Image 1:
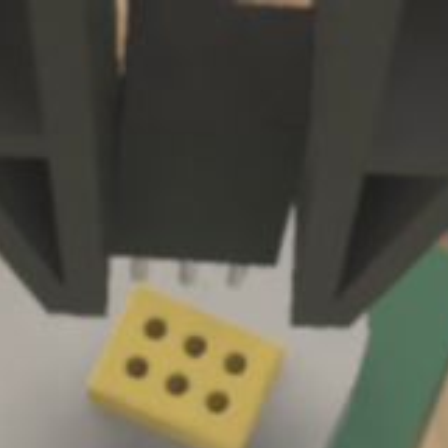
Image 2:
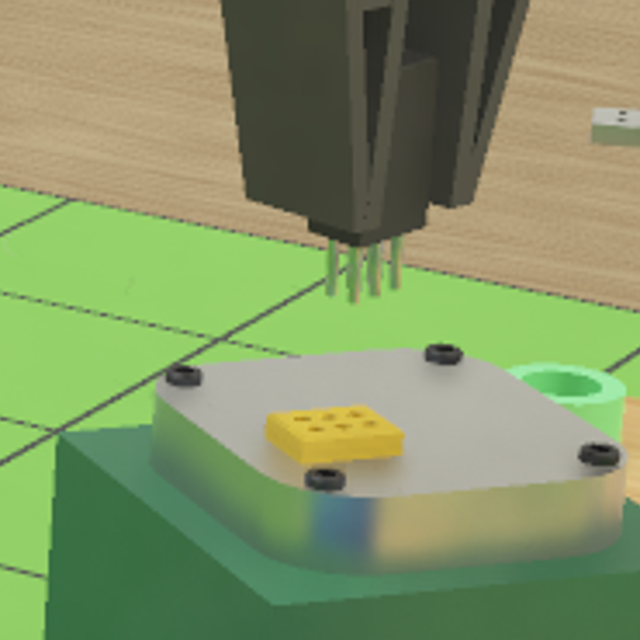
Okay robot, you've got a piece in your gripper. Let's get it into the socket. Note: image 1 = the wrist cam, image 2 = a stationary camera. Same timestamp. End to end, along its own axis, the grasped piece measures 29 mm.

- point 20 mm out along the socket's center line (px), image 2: (348, 261)
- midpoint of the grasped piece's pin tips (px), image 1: (188, 254)
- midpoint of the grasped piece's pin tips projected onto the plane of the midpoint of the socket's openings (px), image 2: (350, 426)
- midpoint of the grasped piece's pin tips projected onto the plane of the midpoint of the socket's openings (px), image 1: (185, 337)
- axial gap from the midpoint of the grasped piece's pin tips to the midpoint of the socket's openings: 16.8 mm
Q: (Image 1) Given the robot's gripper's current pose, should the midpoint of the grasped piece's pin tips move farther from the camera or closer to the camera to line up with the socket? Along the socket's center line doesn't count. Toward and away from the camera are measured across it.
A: closer
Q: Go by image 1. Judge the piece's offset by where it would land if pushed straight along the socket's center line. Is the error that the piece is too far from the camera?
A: Yes
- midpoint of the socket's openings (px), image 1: (186, 364)
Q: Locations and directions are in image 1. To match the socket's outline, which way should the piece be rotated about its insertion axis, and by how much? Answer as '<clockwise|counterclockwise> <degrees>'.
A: clockwise 22
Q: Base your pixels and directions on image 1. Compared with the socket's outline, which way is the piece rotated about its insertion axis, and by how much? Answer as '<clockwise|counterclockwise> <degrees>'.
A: counterclockwise 22
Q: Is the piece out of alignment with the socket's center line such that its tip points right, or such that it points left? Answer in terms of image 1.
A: left
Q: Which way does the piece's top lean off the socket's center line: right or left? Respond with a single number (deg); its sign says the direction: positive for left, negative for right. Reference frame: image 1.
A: -3
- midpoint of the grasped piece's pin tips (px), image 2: (362, 291)
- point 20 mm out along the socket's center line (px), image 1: (189, 267)
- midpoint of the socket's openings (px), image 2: (335, 420)
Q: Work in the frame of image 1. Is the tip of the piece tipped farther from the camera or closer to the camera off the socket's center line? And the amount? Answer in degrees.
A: closer, 1°
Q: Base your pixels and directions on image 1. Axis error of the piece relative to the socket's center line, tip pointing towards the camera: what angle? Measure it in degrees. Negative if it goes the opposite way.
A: 1
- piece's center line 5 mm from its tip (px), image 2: (365, 252)
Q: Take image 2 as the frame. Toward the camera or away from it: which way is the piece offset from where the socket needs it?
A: Toward
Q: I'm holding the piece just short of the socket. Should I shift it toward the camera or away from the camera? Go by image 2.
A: I should shift it away from the camera.
